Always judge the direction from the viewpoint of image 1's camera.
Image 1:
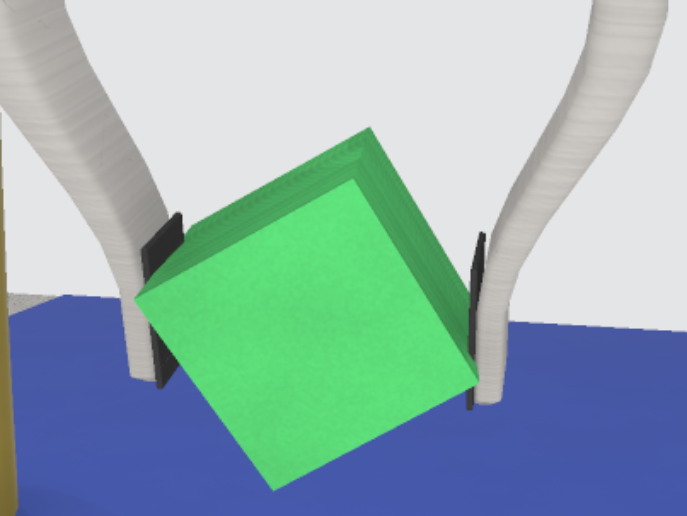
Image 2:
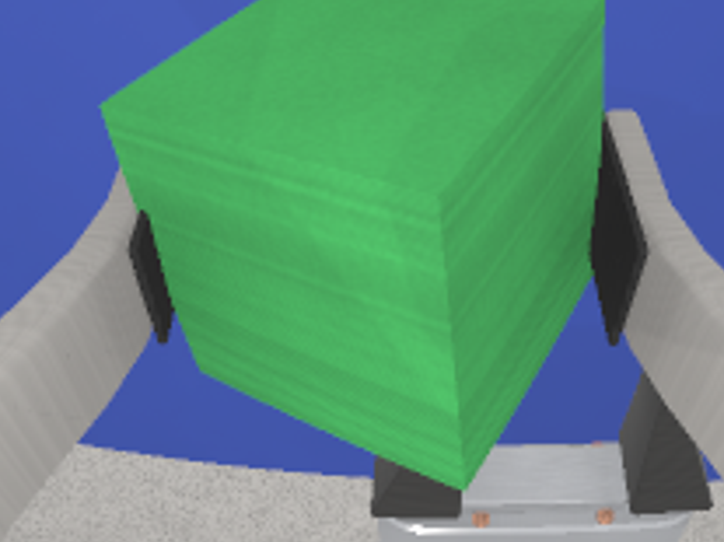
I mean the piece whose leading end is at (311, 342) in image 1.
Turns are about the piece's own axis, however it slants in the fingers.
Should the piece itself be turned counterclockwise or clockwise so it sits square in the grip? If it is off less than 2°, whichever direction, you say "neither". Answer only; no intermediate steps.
Clockwise
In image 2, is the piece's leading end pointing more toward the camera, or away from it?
Away
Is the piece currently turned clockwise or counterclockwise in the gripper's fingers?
Counterclockwise
